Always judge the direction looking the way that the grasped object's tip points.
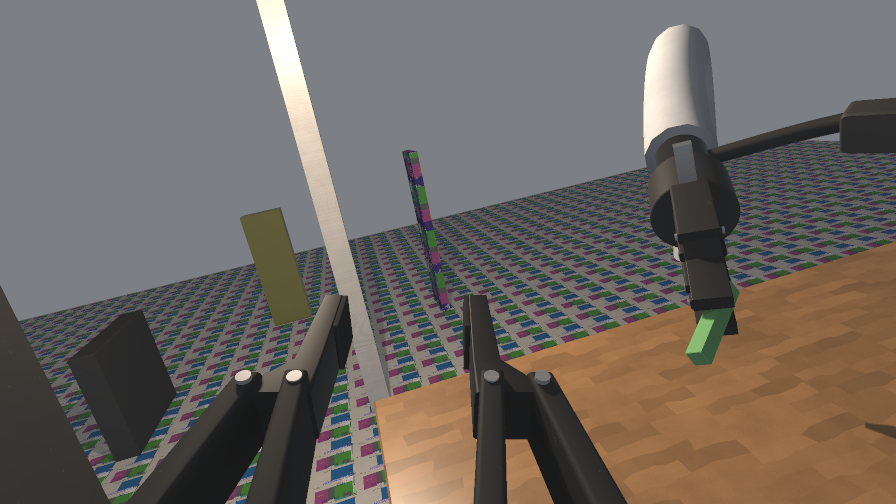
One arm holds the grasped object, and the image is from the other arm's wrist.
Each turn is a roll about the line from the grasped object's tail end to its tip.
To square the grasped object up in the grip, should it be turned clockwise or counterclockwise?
Counterclockwise
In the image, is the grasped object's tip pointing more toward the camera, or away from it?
Toward
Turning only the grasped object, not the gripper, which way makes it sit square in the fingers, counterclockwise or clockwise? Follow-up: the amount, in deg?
24.9° counterclockwise
